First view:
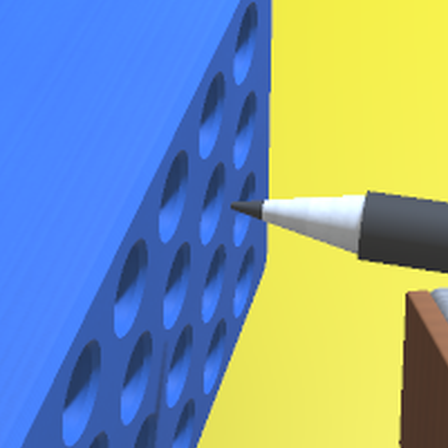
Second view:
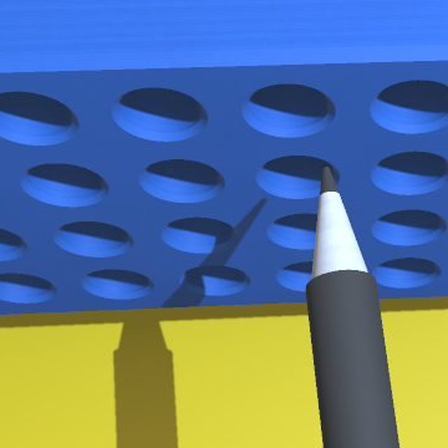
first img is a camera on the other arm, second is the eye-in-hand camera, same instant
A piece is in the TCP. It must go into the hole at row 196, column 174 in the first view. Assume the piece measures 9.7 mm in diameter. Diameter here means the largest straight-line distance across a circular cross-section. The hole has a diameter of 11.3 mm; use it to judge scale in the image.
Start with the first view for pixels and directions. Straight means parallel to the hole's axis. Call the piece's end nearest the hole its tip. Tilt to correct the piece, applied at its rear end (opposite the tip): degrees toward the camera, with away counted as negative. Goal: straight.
3.3°
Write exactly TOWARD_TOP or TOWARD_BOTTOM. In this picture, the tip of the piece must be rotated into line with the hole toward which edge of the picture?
TOWARD_TOP
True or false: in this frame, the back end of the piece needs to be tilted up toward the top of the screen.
False
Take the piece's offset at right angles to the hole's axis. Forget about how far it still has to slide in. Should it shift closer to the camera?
Yes
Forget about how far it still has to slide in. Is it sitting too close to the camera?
No
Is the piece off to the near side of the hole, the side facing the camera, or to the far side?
far
